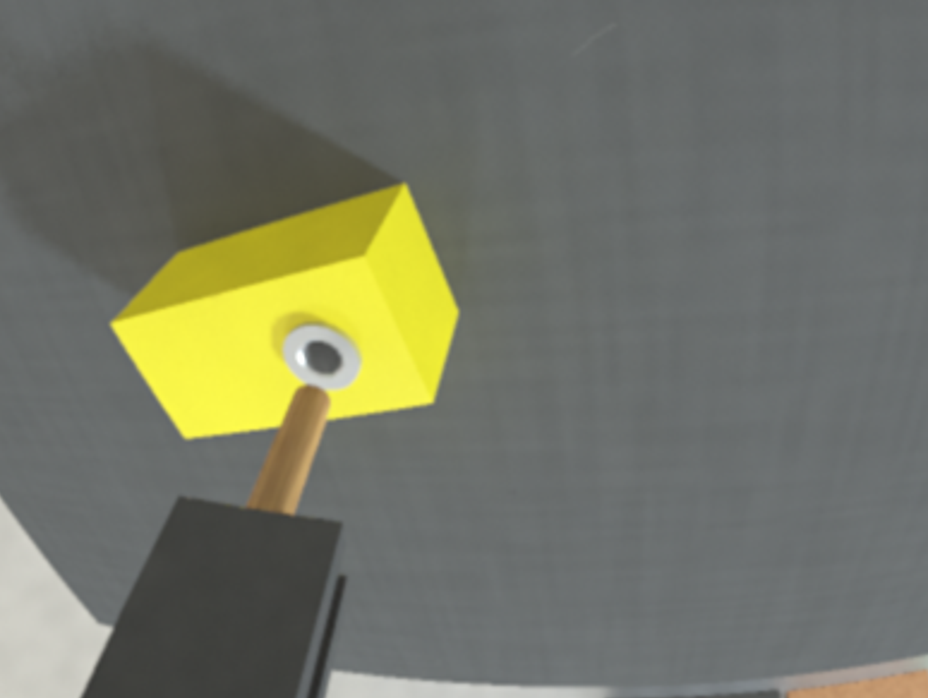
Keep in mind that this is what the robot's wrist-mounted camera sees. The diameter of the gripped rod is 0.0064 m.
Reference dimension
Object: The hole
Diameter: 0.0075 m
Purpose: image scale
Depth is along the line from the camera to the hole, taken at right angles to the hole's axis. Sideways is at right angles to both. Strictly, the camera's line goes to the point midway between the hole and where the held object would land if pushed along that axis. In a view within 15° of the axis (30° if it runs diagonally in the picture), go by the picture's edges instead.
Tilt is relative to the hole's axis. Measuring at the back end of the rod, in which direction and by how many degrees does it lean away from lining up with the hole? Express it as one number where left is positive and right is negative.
-3°
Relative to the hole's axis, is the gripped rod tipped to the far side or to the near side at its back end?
Near side
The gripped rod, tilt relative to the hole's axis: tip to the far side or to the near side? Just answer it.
Far side
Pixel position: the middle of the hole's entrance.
(320, 359)
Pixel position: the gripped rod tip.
(312, 398)
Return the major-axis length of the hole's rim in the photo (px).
43
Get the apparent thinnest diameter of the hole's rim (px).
31
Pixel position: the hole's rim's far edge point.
(313, 373)
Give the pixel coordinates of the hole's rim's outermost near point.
(328, 344)
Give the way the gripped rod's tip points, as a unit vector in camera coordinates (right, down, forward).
[0.11, -0.47, 0.88]
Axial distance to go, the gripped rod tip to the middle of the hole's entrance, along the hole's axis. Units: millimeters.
10.1 mm
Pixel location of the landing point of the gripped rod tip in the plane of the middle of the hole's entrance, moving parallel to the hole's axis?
(331, 360)
